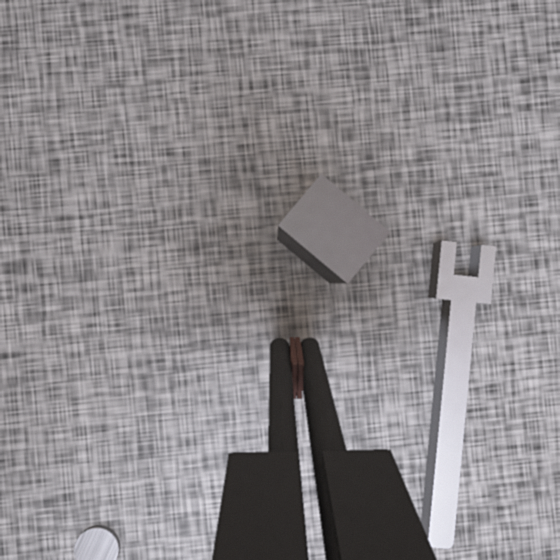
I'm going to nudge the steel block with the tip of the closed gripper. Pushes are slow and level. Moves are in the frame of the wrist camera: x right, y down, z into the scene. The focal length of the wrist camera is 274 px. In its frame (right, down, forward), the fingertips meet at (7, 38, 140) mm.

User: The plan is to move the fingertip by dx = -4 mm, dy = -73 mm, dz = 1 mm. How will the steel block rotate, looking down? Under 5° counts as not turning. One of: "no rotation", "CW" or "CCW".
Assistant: CW
